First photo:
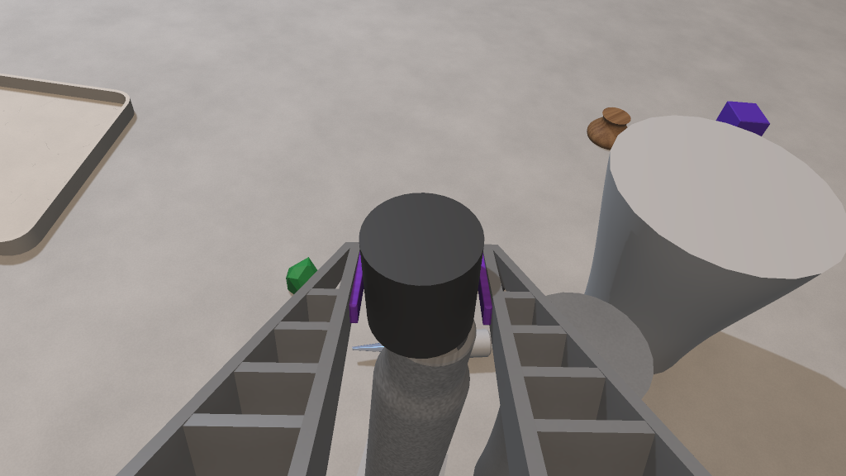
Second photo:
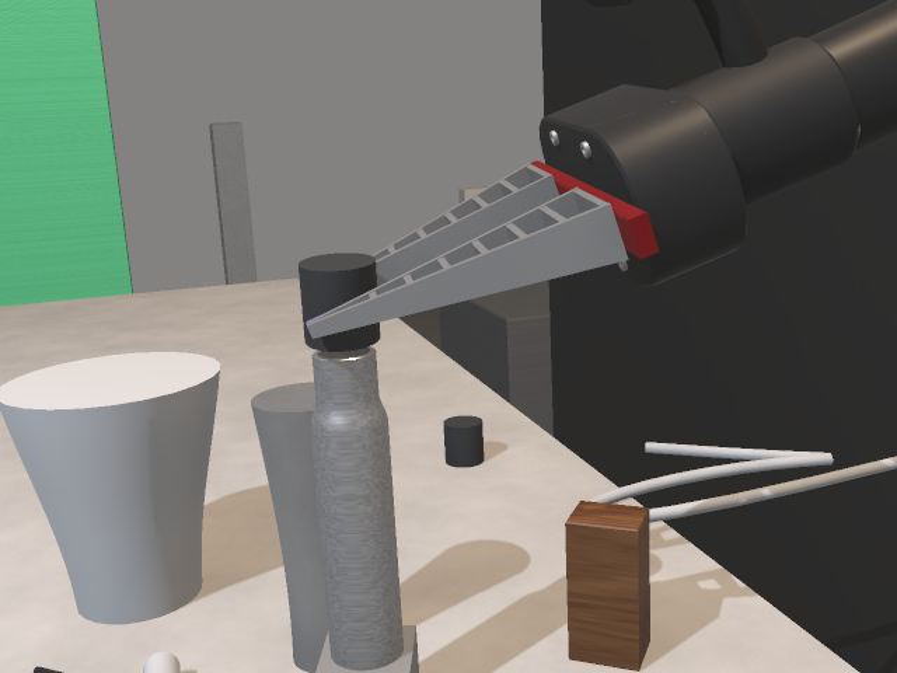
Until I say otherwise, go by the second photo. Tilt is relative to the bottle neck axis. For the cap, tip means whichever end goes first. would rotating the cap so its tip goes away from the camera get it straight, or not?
no

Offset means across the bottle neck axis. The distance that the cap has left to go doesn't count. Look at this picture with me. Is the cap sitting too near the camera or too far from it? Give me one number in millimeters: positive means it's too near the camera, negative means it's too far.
+3.4 mm

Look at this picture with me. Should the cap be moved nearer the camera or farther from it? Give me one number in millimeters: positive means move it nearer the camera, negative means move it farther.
-3.4 mm

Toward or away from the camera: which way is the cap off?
Toward the camera
